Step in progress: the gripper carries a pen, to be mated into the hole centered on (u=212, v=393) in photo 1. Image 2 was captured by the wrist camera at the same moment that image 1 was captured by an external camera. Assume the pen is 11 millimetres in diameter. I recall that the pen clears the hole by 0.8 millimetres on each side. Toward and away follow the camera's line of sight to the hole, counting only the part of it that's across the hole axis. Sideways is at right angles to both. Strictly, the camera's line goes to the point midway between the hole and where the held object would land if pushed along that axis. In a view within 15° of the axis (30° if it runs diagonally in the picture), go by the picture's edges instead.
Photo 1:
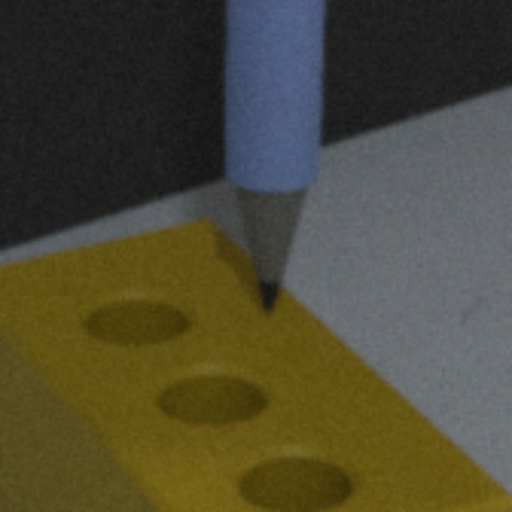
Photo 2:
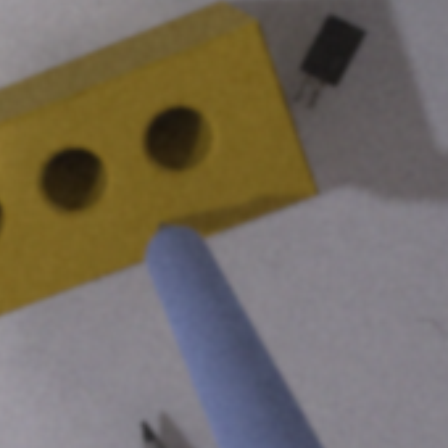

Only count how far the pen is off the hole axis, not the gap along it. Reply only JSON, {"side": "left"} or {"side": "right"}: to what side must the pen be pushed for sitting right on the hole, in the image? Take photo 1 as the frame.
{"side": "left"}
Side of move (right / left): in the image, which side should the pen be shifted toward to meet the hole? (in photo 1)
Left
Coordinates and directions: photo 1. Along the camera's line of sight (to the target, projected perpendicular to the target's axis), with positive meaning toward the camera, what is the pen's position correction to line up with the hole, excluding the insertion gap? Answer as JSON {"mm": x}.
{"mm": 17}
